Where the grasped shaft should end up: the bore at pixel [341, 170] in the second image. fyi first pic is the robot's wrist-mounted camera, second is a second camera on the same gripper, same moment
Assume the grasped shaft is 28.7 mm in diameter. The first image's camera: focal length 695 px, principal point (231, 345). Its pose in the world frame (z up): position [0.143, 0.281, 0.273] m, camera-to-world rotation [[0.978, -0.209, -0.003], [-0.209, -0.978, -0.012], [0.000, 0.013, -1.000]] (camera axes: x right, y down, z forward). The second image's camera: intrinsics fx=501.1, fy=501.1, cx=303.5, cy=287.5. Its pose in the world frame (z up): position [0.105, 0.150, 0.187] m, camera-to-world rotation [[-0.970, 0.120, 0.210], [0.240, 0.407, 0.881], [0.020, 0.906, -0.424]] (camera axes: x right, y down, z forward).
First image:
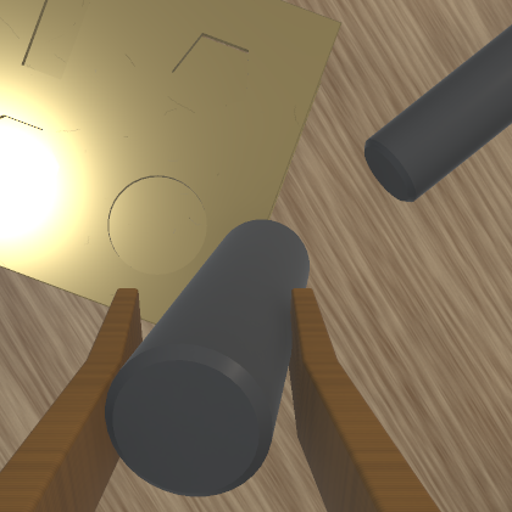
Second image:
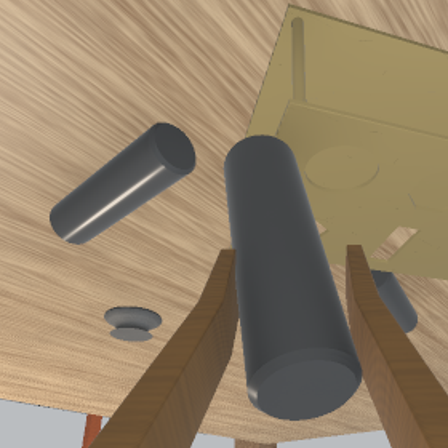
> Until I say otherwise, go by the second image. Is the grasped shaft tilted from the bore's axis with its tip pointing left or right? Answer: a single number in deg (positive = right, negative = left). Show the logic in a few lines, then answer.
Tip at (259, 166)
50 mm back along its center line: (276, 245)
If it were straight, that would be at (257, 280)
The difference has a component of 22.9 px right
At about 2.95 px/mm, that's 22.9 / 2.95 = 7.8 mm
Its tail end leans asin(7.8 / 50) = 9° that way, so its tip points left
Final answer: -9
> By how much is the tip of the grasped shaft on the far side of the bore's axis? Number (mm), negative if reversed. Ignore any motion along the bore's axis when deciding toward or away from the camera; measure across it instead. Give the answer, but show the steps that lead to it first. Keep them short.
Tip at (259, 166), bore at (341, 170)
Gap along the axis ≈ 6.7 mm
Pushed straight in, it lands at (260, 153)
Its miss has a component of 19.8 px toward the camera
Scale that way ≈ 1.58 px/mm
Offset = 19.8 / 1.58 = 12.5 mm
Final answer: -12.5
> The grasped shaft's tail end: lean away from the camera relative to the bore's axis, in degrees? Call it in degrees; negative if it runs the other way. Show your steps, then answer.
If it were straight, the grasped shaft would be seen about 51° from end-on
It's seen about 30° from end-on
Its tail end leans 51 - 30 = 21° toward the camera, so its tip points away from the camera
Final answer: -21
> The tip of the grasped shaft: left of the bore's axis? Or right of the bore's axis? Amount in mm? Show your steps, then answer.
Tip at (259, 166), bore at (341, 170)
Gap along the axis ≈ 6.7 mm
Pushed straight in, it lands at (260, 153)
Its miss has a component of 81.1 px left
Scale that way ≈ 2.43 px/mm
Offset = 81.1 / 2.43 = 33.4 mm
Final answer: left, 33.4 mm
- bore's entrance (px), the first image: (157, 225)
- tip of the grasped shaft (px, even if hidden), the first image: (263, 264)
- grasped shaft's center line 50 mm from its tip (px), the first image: (238, 317)
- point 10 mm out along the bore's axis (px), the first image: (153, 219)
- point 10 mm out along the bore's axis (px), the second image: (343, 190)
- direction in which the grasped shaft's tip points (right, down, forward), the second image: [-0.17, -0.68, 0.71]
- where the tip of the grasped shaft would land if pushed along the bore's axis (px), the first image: (262, 266)
